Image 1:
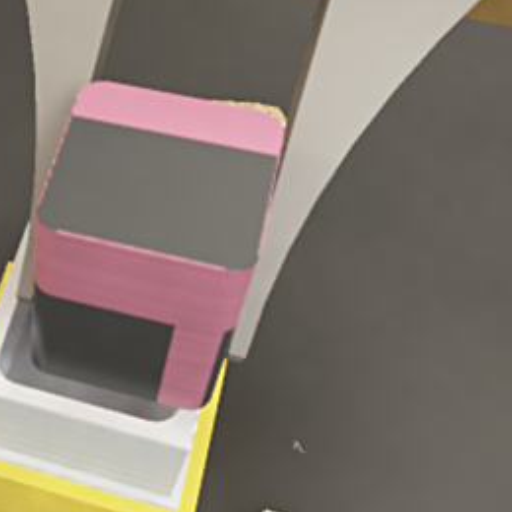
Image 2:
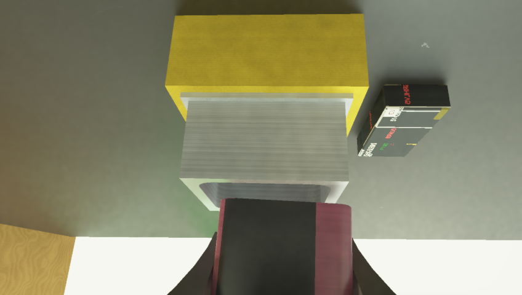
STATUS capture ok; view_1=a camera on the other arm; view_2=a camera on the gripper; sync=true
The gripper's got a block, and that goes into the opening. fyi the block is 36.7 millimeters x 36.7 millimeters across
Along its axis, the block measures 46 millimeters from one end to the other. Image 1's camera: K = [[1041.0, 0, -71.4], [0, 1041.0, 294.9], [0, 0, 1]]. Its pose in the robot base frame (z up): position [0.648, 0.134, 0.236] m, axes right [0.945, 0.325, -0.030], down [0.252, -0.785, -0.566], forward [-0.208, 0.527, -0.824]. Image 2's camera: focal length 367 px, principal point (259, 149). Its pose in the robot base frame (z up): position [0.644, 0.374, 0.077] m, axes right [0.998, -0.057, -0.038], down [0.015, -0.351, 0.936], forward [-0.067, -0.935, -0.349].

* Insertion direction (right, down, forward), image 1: [0.03, 0.57, 0.82]
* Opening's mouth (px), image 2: (266, 198)
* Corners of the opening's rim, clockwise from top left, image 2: (195, 181), (333, 184), (319, 211), (217, 209)
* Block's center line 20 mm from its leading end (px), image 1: (146, 260)
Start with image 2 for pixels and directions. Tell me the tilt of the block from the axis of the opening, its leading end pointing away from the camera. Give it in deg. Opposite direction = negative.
0.0
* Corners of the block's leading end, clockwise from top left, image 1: (71, 232), (240, 270), (208, 416), (25, 368)
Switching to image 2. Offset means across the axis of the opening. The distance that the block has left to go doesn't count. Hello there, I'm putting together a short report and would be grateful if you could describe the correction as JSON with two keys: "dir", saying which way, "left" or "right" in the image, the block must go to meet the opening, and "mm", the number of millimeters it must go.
{"dir": "left", "mm": 6.1}
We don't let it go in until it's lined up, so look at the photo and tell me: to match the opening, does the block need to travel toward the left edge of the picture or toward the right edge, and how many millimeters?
Toward the left edge, 6.1 mm
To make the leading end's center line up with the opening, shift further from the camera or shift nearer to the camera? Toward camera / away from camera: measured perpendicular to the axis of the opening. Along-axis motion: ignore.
Further
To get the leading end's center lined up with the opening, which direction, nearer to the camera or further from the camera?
Further
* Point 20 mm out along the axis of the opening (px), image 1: (114, 271)
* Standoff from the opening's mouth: 4.7 mm
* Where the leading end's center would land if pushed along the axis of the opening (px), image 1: (132, 330)
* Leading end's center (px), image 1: (135, 318)
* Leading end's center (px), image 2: (284, 213)
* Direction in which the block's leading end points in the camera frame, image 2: [0.07, -0.93, 0.35]
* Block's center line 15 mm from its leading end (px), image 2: (282, 262)
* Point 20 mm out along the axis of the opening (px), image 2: (264, 263)
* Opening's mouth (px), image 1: (103, 326)
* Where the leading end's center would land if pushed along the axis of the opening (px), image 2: (285, 198)
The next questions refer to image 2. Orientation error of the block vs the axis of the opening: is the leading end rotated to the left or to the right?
Right
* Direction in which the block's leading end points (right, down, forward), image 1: [0.06, 0.57, 0.82]
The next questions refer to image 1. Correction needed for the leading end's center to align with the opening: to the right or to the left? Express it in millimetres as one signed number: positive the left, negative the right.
6.1
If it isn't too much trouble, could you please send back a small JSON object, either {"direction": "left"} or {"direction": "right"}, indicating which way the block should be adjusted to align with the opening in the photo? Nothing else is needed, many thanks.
{"direction": "left"}
